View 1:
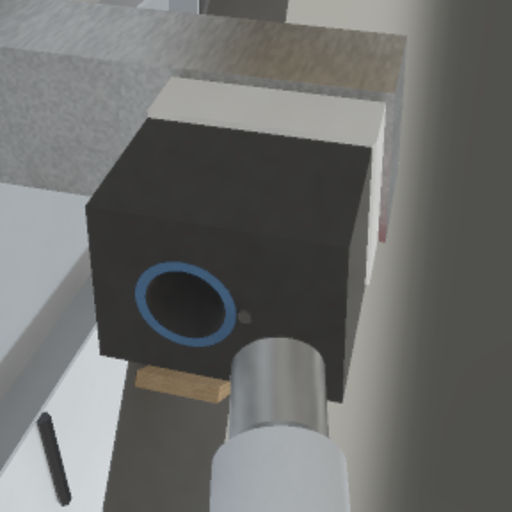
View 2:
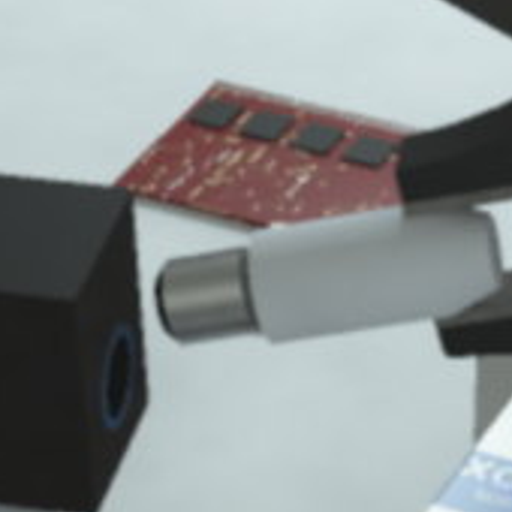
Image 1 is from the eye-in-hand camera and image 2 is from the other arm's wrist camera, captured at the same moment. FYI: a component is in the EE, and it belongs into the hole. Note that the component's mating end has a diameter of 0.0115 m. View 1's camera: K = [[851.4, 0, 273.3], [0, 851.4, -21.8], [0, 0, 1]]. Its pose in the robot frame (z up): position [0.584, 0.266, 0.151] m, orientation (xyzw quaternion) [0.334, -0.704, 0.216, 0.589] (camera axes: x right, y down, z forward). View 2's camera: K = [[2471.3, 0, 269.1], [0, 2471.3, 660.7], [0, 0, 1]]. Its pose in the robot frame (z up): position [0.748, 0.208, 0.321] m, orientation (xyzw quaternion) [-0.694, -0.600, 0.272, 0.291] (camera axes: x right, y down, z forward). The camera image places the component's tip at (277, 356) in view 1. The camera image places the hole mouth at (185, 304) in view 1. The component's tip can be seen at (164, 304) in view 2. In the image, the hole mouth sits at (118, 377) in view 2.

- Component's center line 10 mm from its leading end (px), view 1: (278, 432)
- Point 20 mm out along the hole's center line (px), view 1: (129, 426)
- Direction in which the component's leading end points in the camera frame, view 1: [-0.01, -0.49, 0.87]
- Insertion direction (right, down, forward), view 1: [0.23, -0.37, 0.90]
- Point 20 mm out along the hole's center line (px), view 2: (258, 394)
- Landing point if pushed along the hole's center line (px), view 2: (104, 297)
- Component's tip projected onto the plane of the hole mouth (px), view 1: (291, 308)

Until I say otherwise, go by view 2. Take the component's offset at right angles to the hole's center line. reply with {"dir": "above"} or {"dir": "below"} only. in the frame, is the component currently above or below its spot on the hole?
{"dir": "above"}

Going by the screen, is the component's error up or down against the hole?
The error is up on the screen.

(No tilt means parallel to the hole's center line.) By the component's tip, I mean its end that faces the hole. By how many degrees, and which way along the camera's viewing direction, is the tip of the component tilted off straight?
3° away from the camera

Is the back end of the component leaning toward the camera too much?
Yes

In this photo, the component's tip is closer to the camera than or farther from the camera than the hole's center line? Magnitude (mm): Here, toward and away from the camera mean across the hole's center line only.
11 mm closer

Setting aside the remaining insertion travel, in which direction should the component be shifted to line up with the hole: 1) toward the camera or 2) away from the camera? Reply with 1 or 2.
2
